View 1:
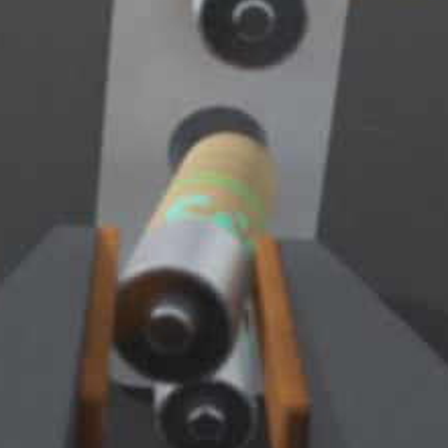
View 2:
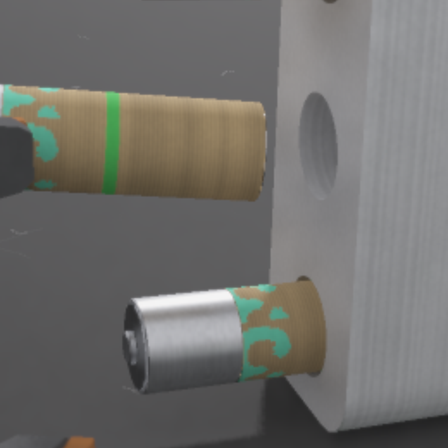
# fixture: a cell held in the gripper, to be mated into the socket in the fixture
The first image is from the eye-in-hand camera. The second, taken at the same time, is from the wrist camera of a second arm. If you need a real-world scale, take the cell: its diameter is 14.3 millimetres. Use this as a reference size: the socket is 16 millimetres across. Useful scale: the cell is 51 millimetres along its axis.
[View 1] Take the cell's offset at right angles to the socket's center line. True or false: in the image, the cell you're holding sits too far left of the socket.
False
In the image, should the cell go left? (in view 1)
Yes
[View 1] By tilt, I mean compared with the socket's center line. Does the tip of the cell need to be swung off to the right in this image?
No.
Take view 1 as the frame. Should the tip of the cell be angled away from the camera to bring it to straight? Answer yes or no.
no
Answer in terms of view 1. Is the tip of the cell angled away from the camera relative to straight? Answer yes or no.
yes
